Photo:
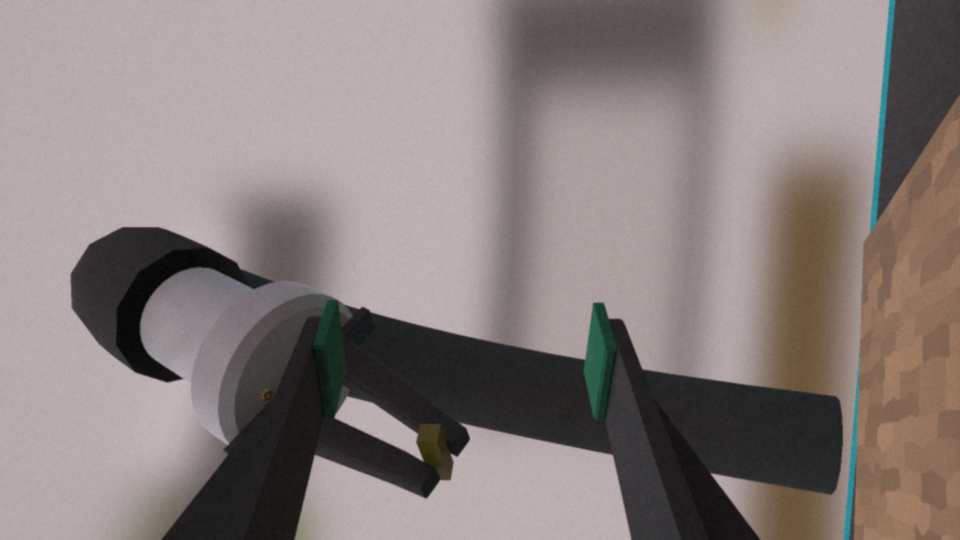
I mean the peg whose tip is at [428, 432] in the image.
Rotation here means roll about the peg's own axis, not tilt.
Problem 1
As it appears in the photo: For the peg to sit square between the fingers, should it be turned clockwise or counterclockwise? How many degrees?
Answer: 29° clockwise
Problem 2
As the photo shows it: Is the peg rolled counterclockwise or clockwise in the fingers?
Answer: Counterclockwise
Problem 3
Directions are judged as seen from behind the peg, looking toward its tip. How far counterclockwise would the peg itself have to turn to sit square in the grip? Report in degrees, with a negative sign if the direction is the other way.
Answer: 29
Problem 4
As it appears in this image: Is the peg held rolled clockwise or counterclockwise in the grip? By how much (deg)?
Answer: 29° counterclockwise
